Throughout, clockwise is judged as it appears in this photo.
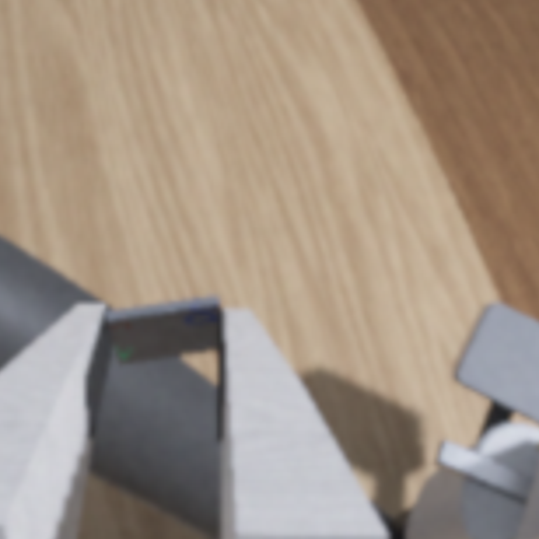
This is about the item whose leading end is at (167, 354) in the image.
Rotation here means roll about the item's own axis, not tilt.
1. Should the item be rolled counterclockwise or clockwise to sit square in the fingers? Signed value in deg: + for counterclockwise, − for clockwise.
-10.6
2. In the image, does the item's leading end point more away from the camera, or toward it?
Away
